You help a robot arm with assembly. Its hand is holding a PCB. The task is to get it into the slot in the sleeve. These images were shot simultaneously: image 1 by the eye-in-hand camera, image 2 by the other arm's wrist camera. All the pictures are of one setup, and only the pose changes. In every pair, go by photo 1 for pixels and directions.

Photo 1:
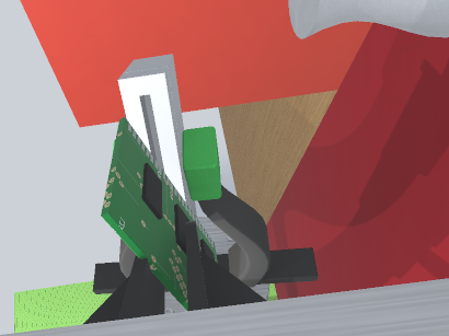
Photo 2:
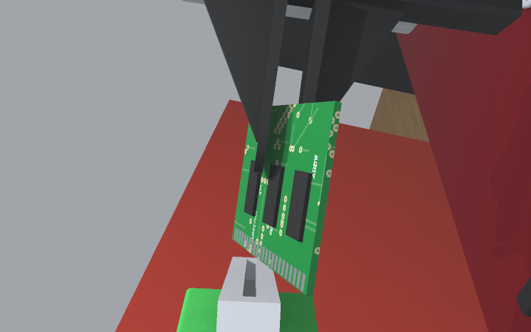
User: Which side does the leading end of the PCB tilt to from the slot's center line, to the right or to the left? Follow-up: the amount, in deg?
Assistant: left, 7 degrees

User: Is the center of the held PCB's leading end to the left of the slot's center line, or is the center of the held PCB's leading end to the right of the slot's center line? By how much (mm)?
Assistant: right, 3.4 mm

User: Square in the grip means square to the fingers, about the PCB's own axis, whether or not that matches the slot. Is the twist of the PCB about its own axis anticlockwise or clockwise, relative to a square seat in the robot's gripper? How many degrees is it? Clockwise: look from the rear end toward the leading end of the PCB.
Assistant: anticlockwise, 21 degrees

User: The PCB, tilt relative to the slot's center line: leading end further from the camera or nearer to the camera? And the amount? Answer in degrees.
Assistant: nearer, 3 degrees

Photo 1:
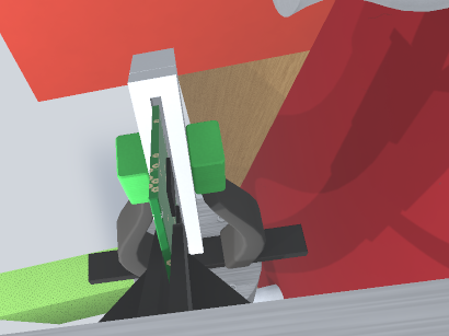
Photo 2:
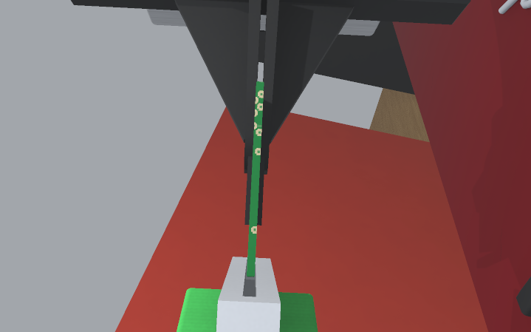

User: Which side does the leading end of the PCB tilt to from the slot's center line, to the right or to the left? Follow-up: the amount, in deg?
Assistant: 0 degrees

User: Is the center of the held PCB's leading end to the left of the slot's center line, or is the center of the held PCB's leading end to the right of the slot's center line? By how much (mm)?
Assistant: 0.0 mm

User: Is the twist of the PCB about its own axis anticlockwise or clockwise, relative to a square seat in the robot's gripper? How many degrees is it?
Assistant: 0 degrees

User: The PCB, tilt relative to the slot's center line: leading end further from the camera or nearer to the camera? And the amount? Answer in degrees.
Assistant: 0 degrees
